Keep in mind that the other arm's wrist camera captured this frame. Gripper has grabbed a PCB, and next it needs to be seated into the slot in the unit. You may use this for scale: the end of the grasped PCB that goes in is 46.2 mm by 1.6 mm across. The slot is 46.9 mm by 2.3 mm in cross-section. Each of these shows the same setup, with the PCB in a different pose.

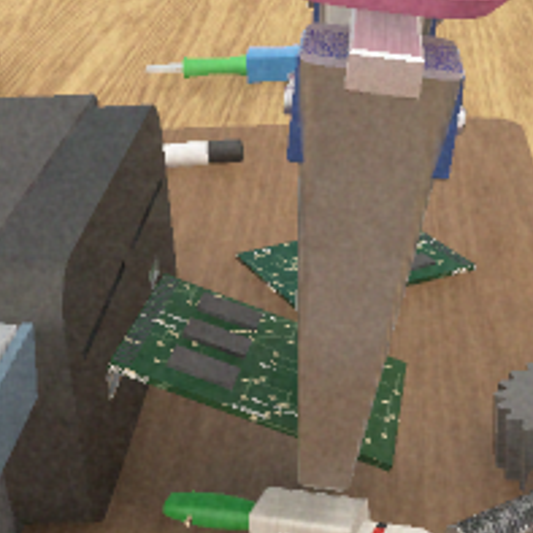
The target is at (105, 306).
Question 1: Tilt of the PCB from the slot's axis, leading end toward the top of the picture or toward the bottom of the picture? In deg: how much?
up, 22°

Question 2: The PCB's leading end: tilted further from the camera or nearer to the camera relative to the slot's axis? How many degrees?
nearer, 5°

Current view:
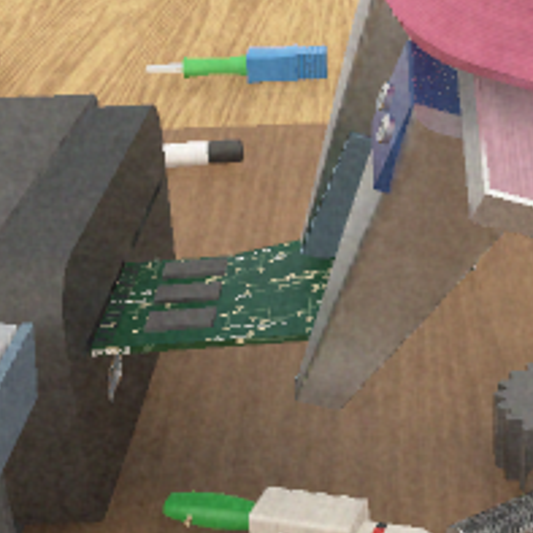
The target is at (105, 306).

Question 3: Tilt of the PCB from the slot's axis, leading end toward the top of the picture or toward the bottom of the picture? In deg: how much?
down, 2°

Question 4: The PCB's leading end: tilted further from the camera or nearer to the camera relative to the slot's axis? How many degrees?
nearer, 1°

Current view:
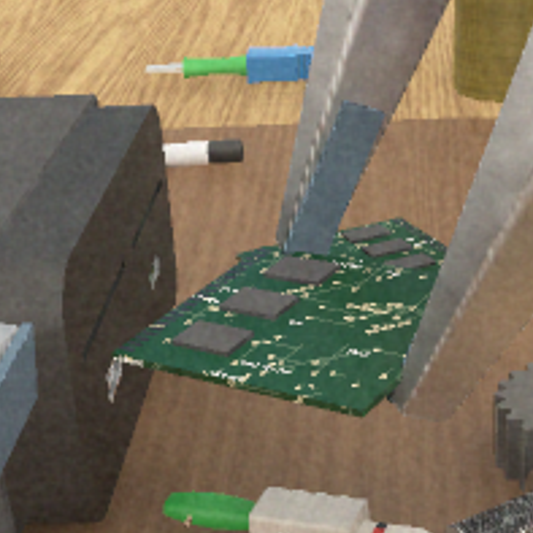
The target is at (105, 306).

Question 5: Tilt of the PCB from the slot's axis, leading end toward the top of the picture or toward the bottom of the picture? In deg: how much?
up, 9°

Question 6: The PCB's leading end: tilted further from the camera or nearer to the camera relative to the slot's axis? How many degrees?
further, 33°
